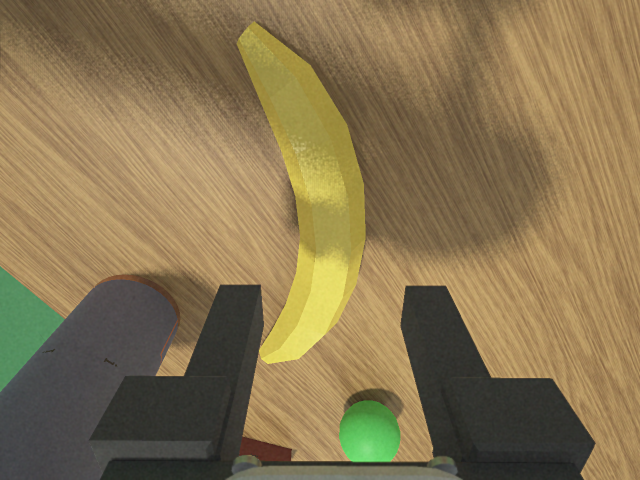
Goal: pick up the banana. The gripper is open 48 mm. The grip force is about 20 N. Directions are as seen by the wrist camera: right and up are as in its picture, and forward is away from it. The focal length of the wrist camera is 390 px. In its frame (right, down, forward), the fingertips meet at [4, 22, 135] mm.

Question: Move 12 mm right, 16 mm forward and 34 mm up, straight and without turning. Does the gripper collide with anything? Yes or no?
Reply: No
